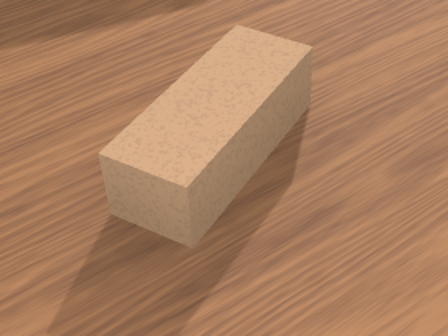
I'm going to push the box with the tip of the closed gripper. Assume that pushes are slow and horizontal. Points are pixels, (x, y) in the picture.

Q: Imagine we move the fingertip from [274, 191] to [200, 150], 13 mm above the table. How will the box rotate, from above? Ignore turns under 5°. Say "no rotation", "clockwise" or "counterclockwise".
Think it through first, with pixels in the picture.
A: In the picture, it goes mostly left.
The center of mass is at [216, 126].
The push's line passes below the center of mass.
Pushing left, below the center of mass, turns it clockwise.
Answer: clockwise
